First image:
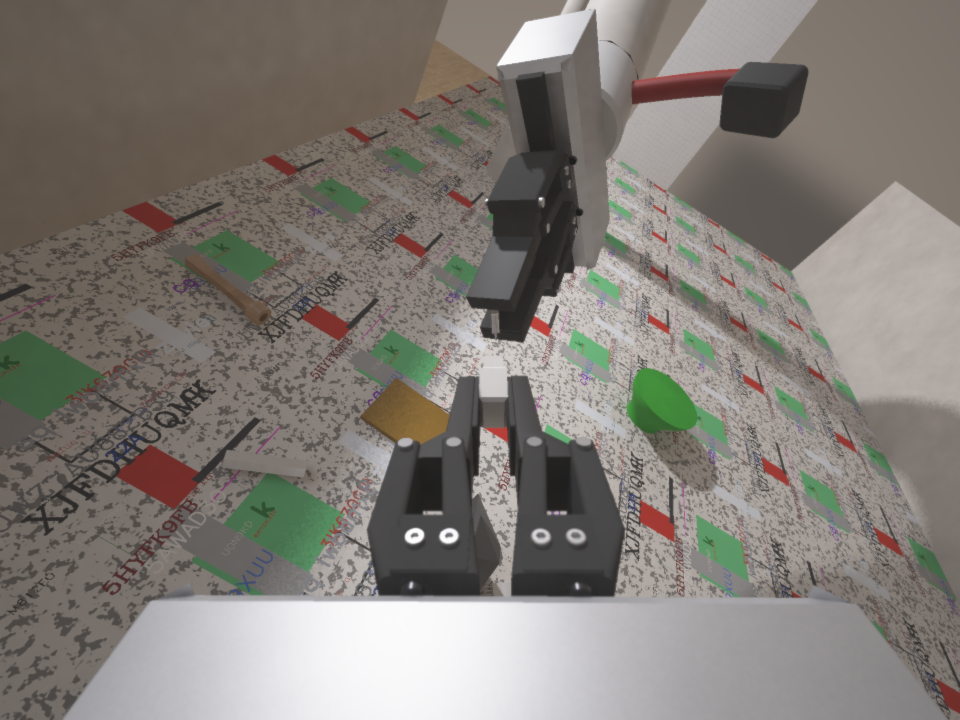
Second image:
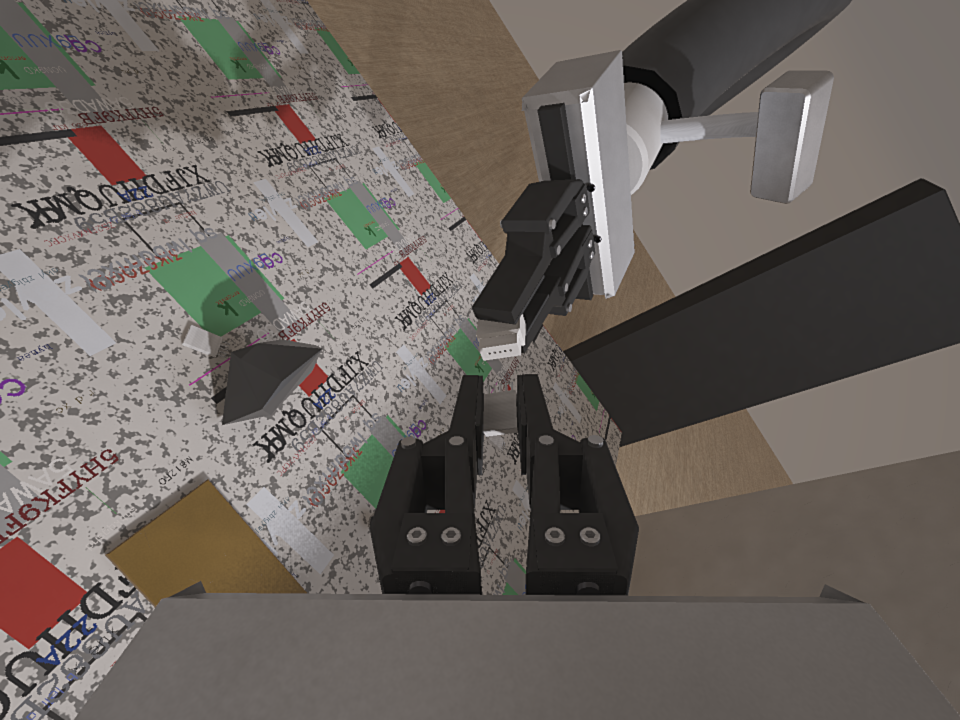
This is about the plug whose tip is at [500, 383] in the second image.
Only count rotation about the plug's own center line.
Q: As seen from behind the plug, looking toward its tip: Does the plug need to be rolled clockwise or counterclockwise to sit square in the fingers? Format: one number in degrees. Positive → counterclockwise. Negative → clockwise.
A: -12
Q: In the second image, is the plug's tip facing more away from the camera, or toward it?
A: away
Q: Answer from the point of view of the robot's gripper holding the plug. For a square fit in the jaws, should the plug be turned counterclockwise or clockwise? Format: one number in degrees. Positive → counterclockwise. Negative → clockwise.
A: -12
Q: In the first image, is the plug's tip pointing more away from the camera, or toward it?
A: toward
